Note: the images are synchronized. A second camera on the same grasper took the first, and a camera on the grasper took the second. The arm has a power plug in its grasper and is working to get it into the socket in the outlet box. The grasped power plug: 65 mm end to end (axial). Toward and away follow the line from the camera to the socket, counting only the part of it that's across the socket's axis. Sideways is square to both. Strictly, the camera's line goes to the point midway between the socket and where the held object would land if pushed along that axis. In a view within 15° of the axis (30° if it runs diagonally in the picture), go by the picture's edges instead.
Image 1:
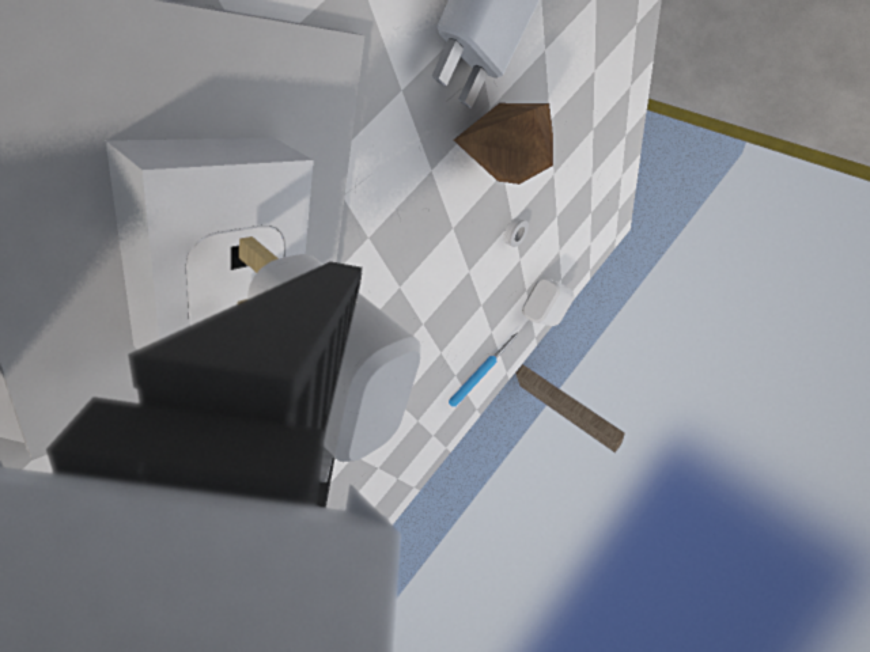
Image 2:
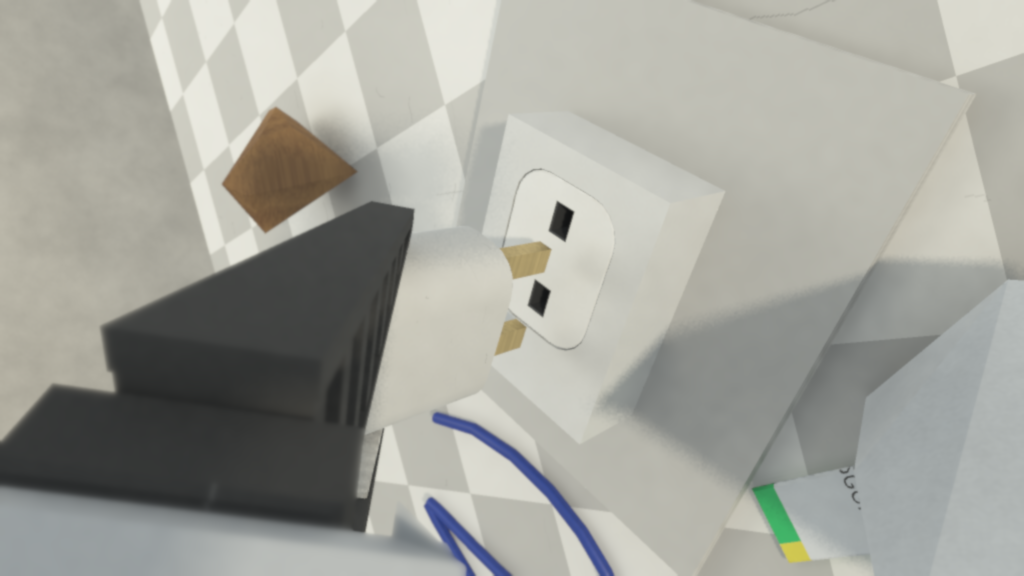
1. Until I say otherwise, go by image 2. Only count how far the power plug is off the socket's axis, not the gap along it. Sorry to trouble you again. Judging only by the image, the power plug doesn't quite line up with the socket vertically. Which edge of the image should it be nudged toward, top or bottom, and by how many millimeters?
Top, 6.9 mm
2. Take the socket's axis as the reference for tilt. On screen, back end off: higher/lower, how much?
Higher, 2.0°
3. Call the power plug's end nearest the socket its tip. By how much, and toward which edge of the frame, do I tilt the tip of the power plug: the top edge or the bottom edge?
2.0° toward the top edge
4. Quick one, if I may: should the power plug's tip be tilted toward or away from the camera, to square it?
Toward
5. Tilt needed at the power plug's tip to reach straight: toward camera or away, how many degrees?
Toward, 1.7°
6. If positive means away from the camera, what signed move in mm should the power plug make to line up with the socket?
-3.3 mm
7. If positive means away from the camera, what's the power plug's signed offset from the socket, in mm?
+3.3 mm
